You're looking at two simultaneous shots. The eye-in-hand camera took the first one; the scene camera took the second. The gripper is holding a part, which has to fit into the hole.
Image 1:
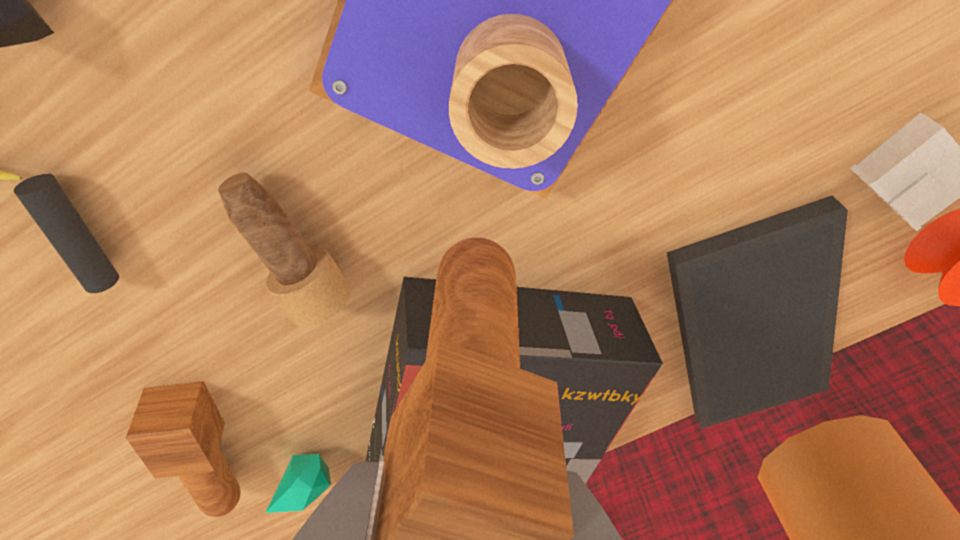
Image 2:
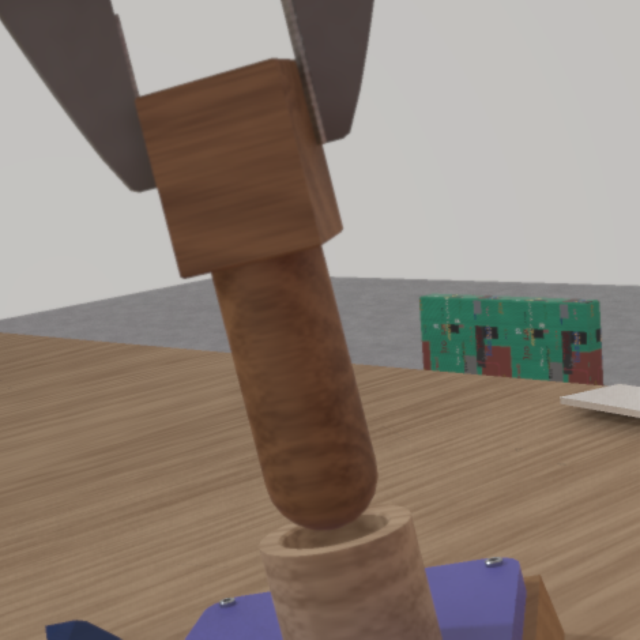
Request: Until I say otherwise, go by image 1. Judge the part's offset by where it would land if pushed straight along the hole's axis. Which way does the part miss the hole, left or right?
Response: left

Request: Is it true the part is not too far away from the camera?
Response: No

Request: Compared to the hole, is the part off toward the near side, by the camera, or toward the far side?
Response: Toward the far side, 34.0 mm.
